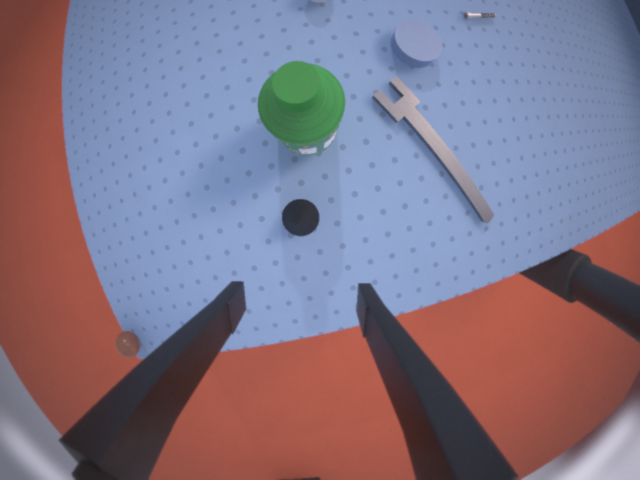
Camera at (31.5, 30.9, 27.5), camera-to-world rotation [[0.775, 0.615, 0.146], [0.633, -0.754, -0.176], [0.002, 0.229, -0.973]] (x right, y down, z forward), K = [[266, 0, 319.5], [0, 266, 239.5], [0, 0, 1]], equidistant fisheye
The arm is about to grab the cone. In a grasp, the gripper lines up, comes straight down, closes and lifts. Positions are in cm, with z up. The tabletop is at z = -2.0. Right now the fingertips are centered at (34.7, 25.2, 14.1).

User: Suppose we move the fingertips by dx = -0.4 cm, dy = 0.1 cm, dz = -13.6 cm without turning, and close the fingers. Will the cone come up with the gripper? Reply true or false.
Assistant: false

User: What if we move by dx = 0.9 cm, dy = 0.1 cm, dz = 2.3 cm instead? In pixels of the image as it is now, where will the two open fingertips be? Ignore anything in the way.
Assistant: (249, 324) and (378, 326)

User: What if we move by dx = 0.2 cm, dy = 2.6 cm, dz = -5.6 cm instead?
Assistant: (286, 240) and (372, 241)

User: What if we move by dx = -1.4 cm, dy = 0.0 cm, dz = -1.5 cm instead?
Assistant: (234, 271) and (336, 273)

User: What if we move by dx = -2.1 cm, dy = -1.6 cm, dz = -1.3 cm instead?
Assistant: (211, 283) and (310, 287)
